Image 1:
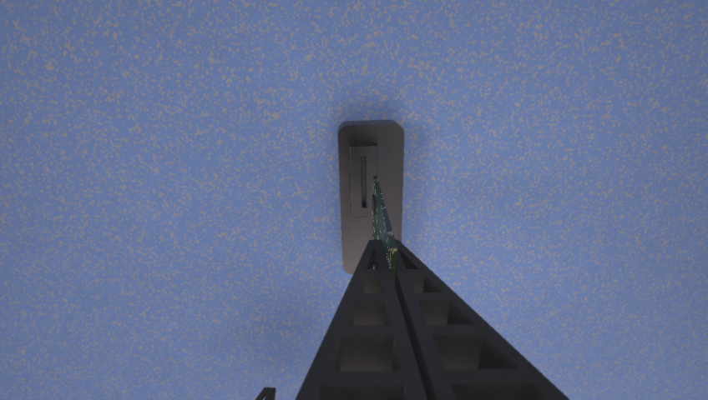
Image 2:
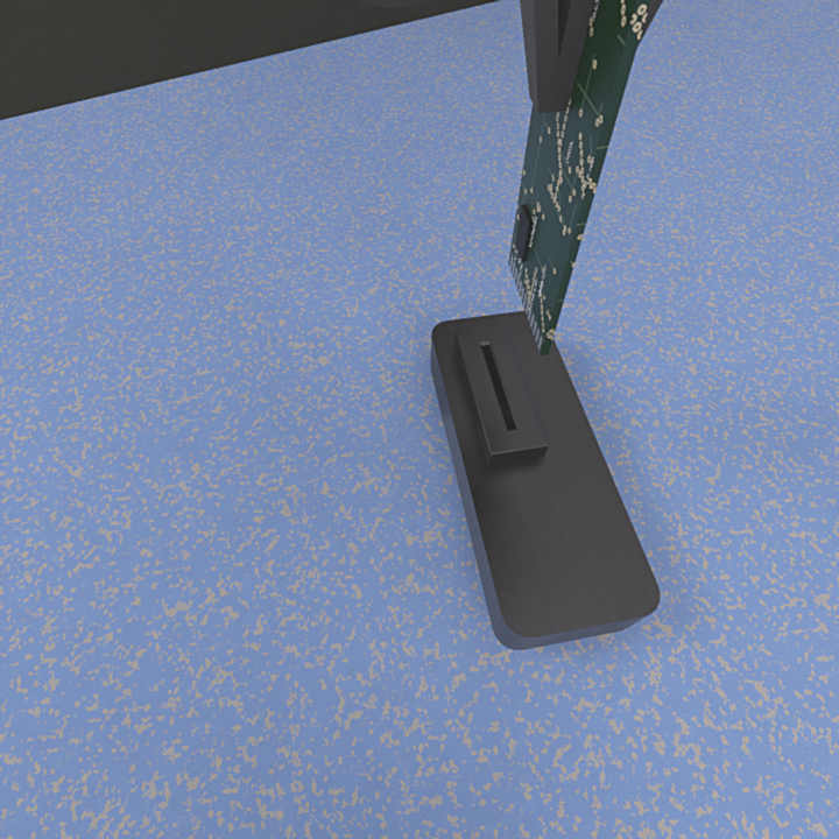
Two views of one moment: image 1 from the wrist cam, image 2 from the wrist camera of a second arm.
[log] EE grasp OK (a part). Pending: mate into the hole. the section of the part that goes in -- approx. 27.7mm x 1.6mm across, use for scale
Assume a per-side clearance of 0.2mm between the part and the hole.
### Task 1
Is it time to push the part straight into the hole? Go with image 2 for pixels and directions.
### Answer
No. Shift the part 2.4 mm left. Then push it straight in.
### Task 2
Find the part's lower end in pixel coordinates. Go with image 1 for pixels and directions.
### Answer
[374, 204]
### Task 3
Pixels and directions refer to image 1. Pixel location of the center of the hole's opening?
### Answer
[364, 182]
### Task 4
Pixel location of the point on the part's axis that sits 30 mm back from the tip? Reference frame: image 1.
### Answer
[380, 233]
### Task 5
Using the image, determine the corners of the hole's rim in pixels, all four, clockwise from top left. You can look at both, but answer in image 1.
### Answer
[362, 157], [365, 157], [366, 206], [362, 207]
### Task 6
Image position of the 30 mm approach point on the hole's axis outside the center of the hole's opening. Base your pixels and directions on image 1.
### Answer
[369, 202]
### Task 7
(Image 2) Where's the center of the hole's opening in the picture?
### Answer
[498, 383]
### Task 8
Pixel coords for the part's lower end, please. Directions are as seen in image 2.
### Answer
[526, 306]
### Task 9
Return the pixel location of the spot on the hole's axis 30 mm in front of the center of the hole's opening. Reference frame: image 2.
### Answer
[516, 300]
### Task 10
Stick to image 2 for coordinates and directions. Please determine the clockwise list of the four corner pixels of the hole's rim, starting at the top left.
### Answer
[482, 344], [489, 343], [517, 427], [509, 428]
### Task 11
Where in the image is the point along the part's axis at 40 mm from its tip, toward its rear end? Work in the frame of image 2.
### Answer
[566, 119]
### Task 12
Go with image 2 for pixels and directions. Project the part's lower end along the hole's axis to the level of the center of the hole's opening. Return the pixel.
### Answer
[507, 385]
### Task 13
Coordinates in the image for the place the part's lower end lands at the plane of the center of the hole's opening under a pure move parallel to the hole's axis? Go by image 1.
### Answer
[368, 184]
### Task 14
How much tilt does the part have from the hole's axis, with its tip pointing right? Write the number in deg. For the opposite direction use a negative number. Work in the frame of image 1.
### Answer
1.7
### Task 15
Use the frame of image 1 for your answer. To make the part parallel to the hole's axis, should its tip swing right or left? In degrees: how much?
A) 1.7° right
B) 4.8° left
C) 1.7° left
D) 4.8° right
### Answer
C
